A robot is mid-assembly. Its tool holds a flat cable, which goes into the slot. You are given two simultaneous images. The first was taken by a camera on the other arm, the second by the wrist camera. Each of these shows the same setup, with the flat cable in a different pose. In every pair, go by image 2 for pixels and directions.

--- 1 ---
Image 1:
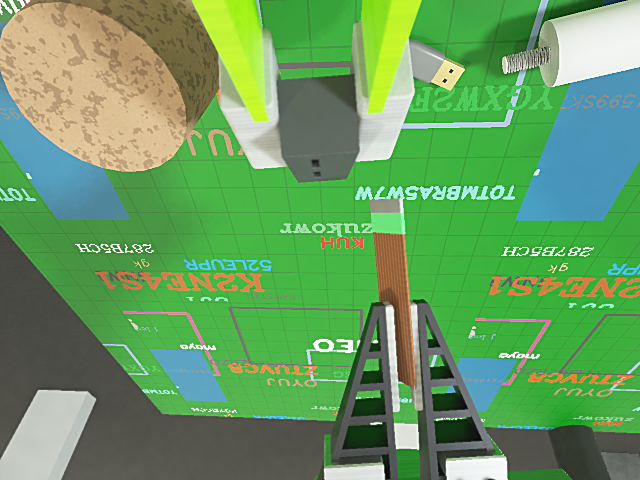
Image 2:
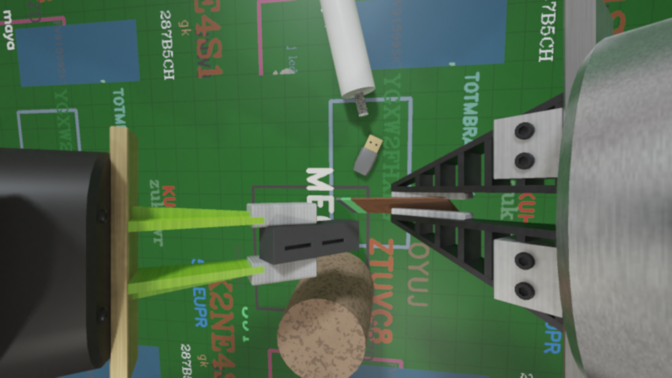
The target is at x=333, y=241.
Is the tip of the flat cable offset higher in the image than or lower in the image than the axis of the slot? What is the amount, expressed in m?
Higher, 0.0192 m
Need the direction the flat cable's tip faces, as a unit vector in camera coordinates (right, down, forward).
[-0.69, 0.04, 0.73]

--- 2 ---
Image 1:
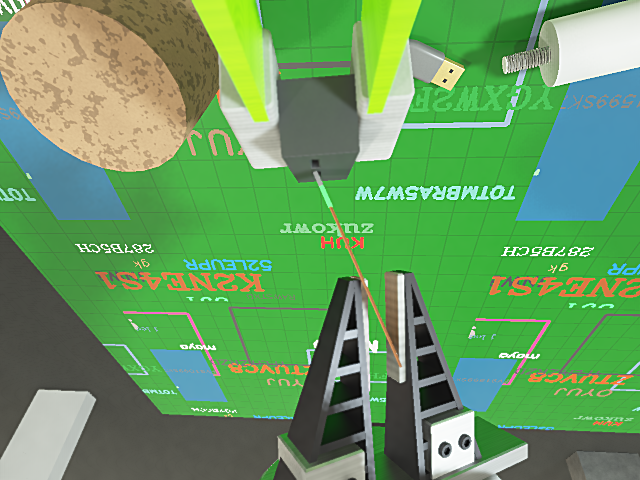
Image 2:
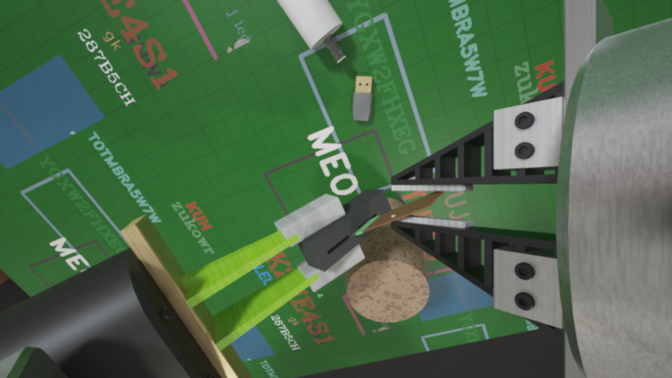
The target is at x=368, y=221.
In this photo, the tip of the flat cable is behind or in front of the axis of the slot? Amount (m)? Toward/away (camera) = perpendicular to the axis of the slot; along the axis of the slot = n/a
In front, 0.0047 m
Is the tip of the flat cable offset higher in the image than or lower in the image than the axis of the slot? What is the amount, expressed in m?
Lower, 0.0038 m
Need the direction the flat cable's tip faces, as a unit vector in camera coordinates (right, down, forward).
[-0.41, 0.31, 0.86]

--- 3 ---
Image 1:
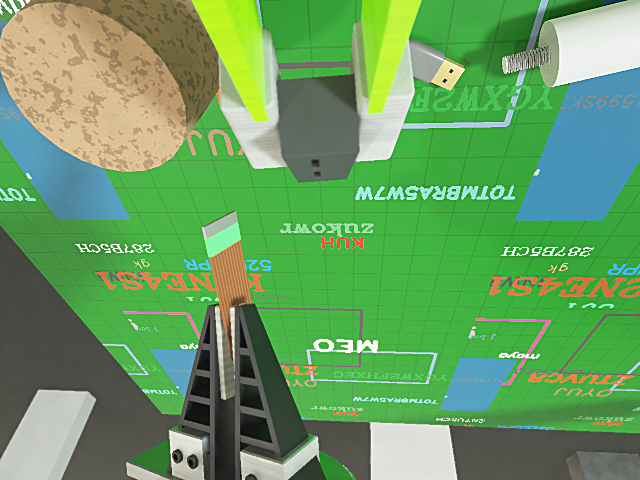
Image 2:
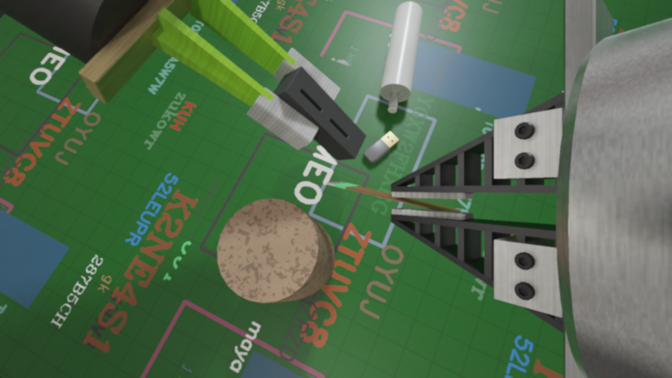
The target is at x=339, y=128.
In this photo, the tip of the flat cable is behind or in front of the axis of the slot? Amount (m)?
In front, 0.0163 m
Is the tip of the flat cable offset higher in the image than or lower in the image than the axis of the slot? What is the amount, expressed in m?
Lower, 0.0269 m
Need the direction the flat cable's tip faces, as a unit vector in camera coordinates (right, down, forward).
[-0.85, -0.21, 0.49]

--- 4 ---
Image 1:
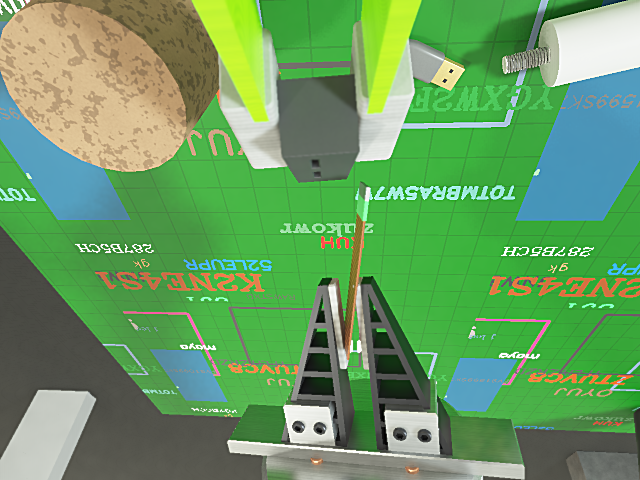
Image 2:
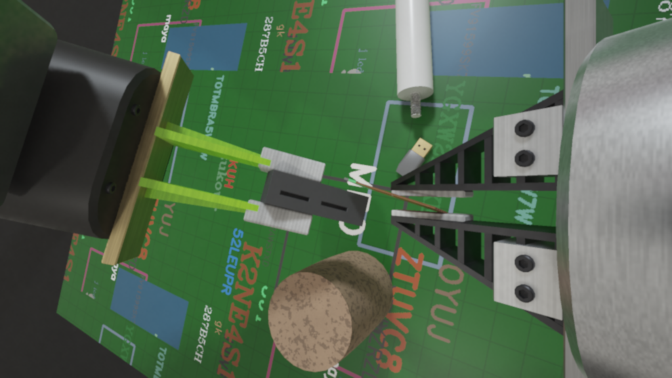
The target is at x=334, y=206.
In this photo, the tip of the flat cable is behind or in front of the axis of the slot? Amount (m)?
Behind, 0.0091 m
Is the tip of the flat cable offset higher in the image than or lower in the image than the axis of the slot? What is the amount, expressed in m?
Higher, 0.0128 m
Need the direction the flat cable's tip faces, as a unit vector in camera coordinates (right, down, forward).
[-0.53, -0.21, 0.82]

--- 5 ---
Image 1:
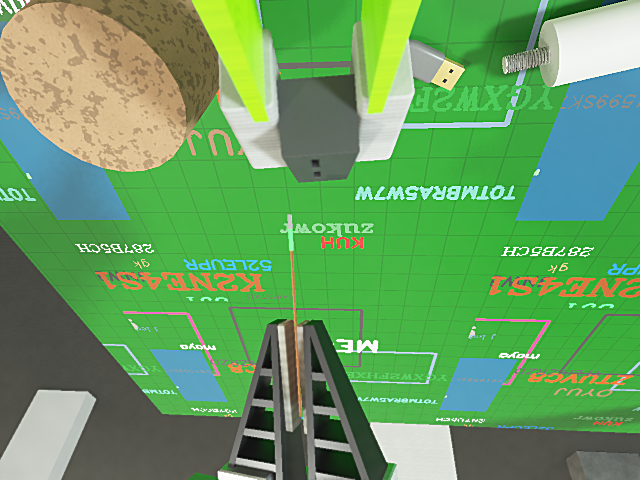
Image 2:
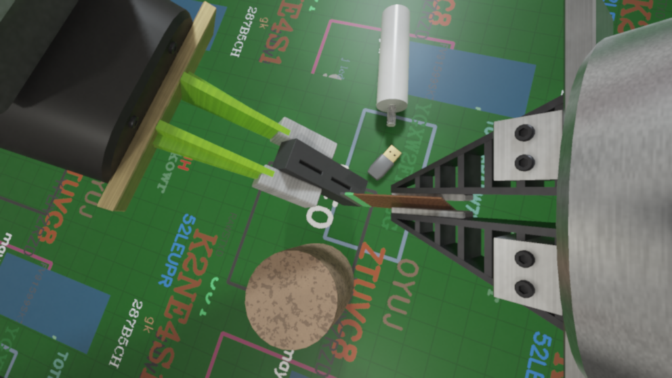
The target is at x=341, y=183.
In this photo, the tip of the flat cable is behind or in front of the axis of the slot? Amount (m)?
In front, 0.0035 m
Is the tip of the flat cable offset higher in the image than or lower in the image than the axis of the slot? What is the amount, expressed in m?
Lower, 0.0081 m
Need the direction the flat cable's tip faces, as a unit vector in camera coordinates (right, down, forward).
[-0.60, -0.02, 0.80]

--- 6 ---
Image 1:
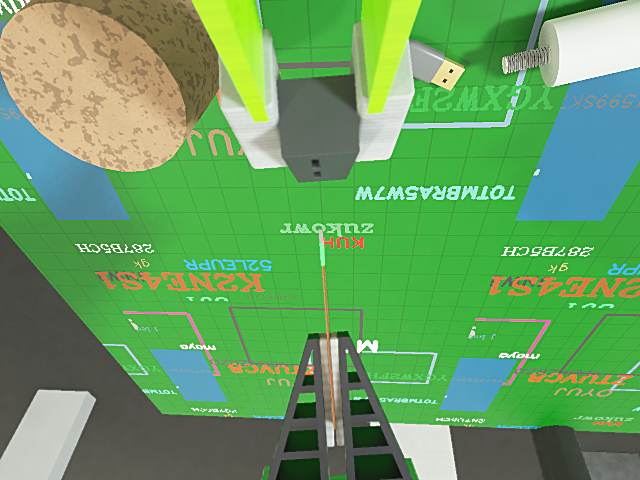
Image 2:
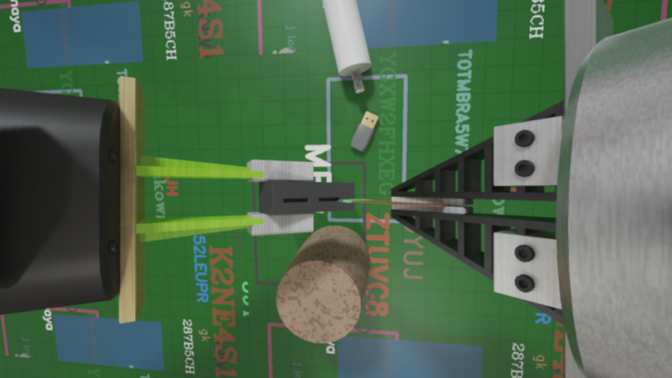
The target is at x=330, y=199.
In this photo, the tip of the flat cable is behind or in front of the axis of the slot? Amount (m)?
0.0000 m
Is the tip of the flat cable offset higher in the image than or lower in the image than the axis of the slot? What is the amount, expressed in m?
0.0000 m
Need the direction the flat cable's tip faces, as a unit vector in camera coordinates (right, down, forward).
[-0.62, 0.00, 0.79]
